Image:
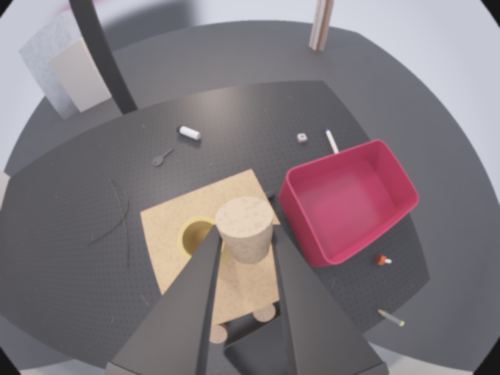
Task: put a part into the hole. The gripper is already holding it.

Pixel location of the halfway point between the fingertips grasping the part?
(246, 230)
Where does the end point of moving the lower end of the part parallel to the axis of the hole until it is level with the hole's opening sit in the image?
(249, 250)
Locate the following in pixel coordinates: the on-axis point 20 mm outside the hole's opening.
(193, 233)
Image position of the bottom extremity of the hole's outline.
(199, 259)
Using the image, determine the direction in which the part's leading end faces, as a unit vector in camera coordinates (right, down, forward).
[0.13, 0.83, 0.55]
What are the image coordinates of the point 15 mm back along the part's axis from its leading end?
(247, 233)
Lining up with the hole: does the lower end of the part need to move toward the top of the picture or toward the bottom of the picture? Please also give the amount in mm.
7.2 mm up
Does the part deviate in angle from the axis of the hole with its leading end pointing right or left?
right
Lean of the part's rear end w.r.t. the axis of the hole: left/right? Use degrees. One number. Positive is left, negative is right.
7
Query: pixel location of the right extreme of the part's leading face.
(269, 246)
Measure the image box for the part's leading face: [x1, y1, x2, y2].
[231, 234, 269, 264]
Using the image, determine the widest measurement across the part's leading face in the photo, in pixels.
38
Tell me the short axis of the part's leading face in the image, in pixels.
30
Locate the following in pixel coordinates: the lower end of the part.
(250, 248)
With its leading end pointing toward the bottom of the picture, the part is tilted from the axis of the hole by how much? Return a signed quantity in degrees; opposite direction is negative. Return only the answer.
29
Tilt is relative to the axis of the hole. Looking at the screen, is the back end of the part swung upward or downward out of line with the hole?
upward
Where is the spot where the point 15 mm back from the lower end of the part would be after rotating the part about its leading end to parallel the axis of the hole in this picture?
(250, 245)
